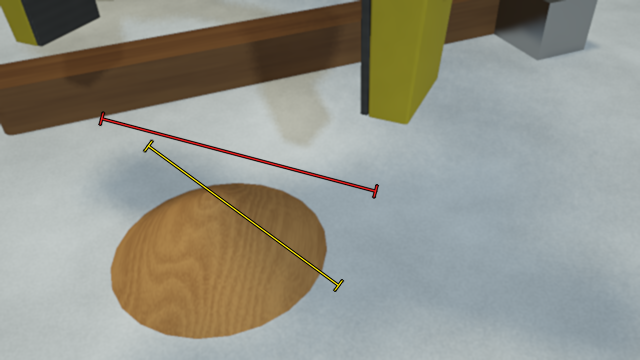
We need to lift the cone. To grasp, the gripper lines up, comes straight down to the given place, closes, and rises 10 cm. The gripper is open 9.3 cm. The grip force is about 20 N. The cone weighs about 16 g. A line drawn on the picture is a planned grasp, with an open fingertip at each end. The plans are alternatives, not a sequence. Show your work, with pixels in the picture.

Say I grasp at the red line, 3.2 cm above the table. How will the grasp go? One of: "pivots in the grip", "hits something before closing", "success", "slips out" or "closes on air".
Open fingertips: (101, 118) and (375, 191)
Way in: clear.
Between the pads: nothing. They close 1.0 cm short of it.
Answer: closes on air

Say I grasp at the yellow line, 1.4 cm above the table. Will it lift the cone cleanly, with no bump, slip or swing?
Open fingertips: (148, 146) and (338, 285)
Way in: clear.
The fingers overlap it by 0.8 cm from their tips.
They meet a corner or a slope.
That's too steep for friction to hold.
Answer: No
